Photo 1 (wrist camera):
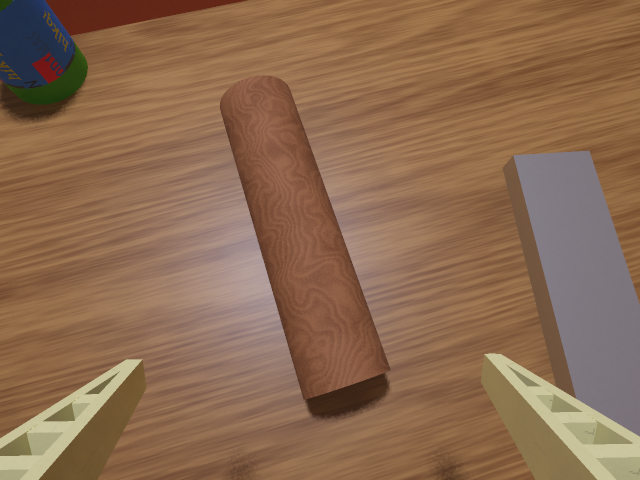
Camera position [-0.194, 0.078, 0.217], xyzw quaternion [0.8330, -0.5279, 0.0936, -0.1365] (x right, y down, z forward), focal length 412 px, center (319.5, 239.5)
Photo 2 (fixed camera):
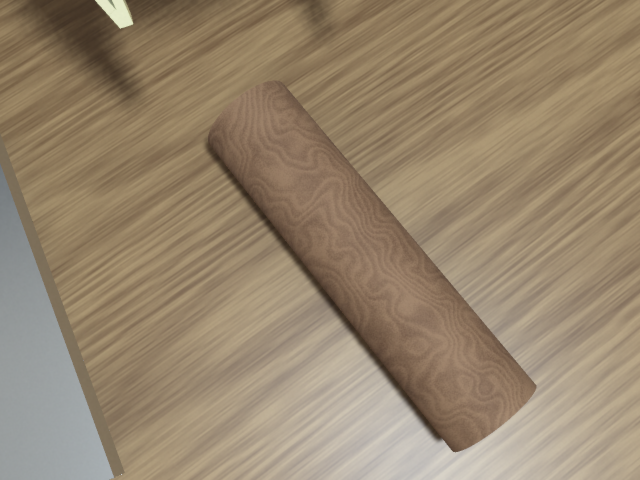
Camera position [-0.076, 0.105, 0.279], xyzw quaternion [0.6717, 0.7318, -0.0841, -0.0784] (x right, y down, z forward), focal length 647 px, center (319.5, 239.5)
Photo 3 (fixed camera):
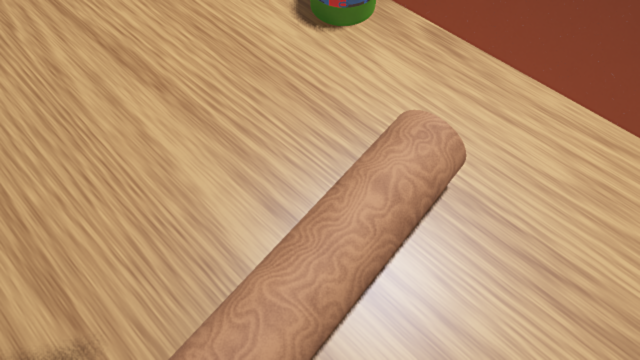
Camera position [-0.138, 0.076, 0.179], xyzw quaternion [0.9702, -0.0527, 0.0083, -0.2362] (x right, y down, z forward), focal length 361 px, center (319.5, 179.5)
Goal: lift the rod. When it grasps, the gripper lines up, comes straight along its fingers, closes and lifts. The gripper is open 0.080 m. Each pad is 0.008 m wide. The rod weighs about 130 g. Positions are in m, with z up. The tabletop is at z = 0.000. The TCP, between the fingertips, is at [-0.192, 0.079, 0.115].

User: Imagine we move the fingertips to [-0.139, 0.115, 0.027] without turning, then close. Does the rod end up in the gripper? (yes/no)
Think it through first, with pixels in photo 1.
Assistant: Open fingertips: [213, 241] and [377, 239]
Their height above the table: 0.027 m
Way in: clear.
The fingers overlap it by 0.020 m from their tips.
Width at the pads: 0.042 m
Once gripped, the pads press on it about 25° from head-on.
Weight: about 130 g
Center of mass: [296, 226]
The pads can hold that.
Answer: yes

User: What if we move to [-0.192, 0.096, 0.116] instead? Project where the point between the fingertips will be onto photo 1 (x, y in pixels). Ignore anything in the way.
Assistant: [251, 339]
